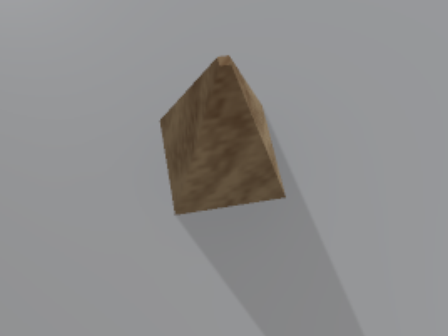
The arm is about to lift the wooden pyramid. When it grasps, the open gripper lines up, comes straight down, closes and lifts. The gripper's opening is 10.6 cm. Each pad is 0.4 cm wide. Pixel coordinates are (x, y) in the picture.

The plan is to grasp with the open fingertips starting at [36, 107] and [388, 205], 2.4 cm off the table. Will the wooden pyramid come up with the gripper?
No
